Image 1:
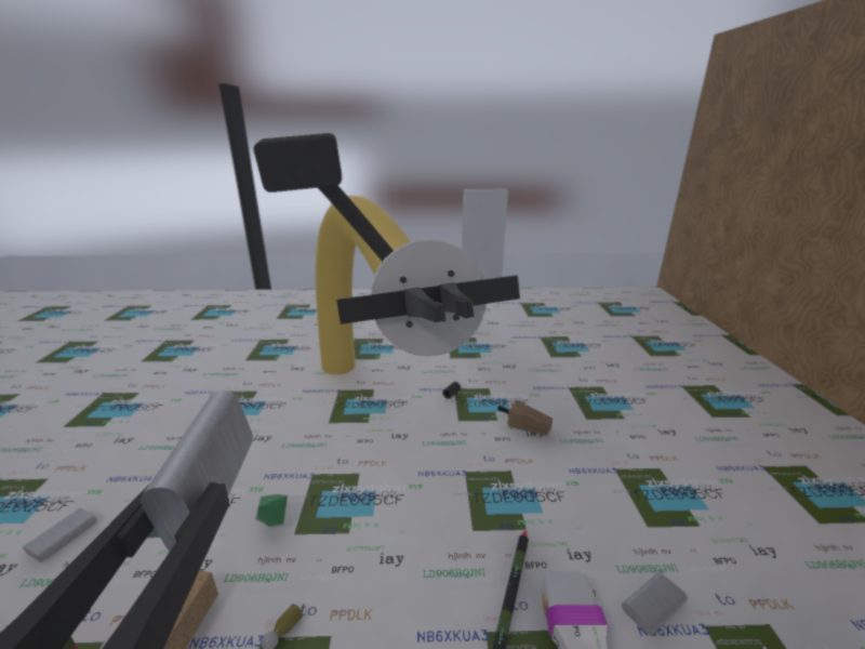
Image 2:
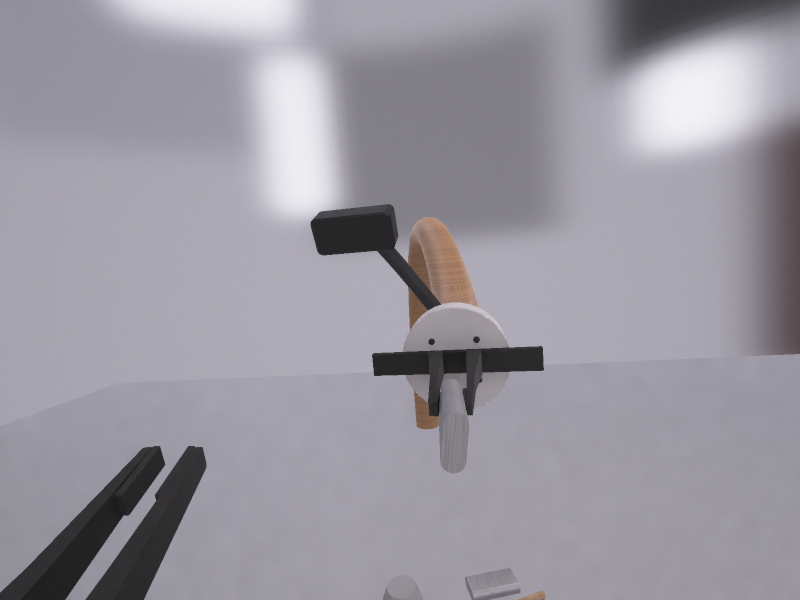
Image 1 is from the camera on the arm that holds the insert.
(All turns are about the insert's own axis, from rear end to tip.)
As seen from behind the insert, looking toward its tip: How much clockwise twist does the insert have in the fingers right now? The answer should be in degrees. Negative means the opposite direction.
-8
